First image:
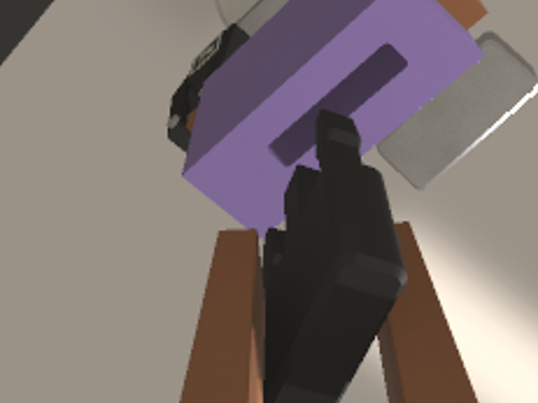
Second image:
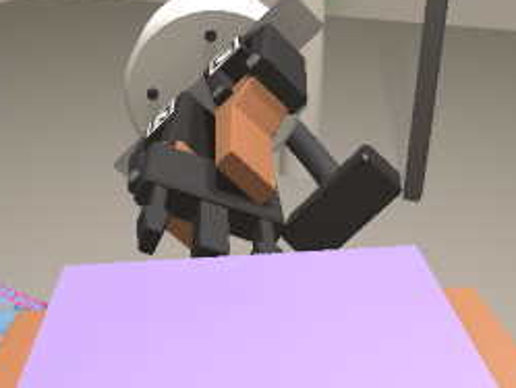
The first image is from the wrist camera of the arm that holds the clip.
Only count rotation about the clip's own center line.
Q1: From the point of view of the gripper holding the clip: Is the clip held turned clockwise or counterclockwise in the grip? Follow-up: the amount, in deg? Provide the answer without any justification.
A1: 24° clockwise

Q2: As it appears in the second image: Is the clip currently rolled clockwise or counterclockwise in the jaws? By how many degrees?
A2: 24° counterclockwise
